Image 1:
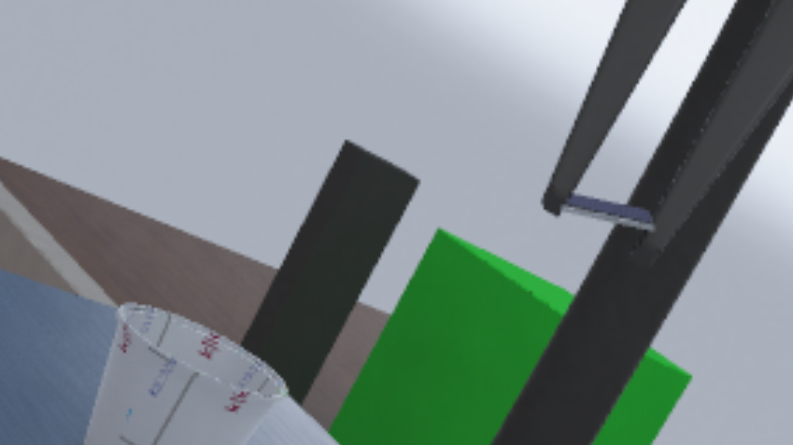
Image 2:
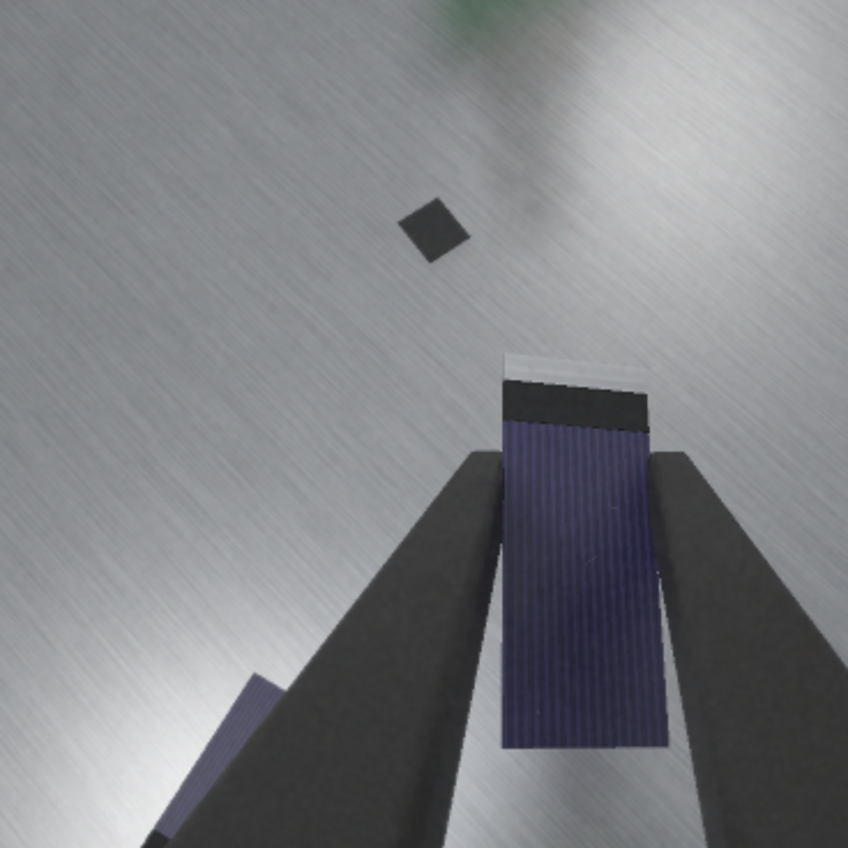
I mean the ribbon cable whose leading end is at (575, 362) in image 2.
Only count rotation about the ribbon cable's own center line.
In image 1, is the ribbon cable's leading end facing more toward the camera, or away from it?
Toward

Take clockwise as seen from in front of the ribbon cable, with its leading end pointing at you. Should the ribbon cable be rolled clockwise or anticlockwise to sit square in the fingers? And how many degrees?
Clockwise, 18°
